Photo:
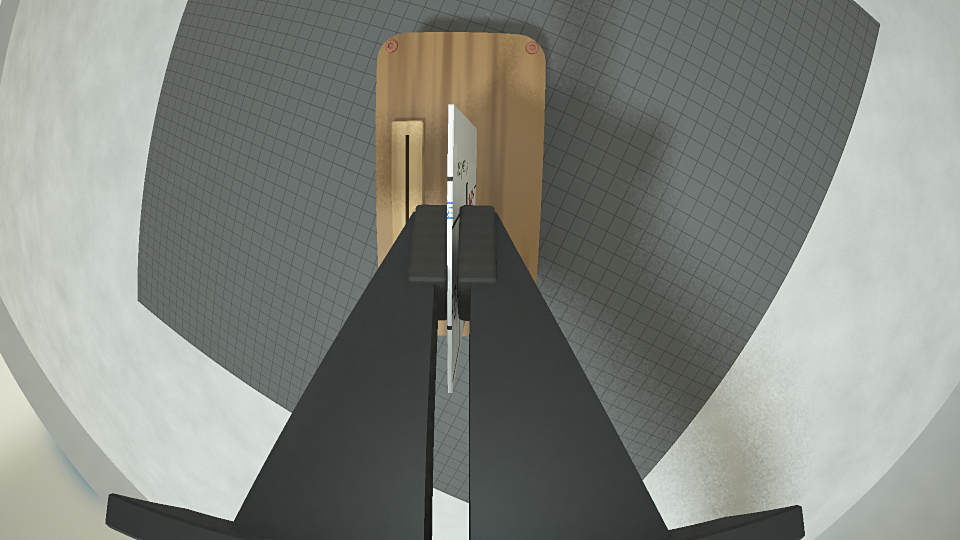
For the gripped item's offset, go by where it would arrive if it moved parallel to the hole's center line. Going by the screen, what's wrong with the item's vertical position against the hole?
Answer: It's high
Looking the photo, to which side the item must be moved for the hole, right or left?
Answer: Left
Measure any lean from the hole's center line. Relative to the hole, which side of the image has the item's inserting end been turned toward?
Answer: Right
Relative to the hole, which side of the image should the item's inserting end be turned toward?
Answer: Left
